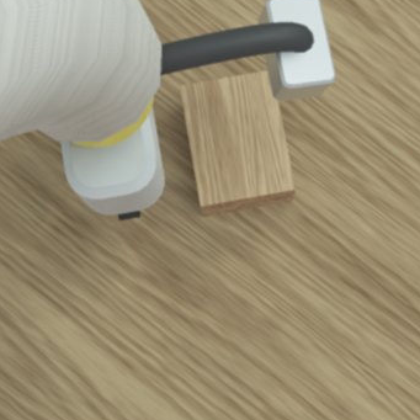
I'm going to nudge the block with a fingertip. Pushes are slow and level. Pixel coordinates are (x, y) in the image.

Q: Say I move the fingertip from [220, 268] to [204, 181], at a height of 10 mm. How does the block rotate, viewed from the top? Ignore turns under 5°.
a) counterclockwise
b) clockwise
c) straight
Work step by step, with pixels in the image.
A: In the image, it goes mostly up.
The center of mass is at [237, 144].
The push's line passes left of the center of mass.
Pushing up, left of the center of mass, turns it clockwise.
Answer: b
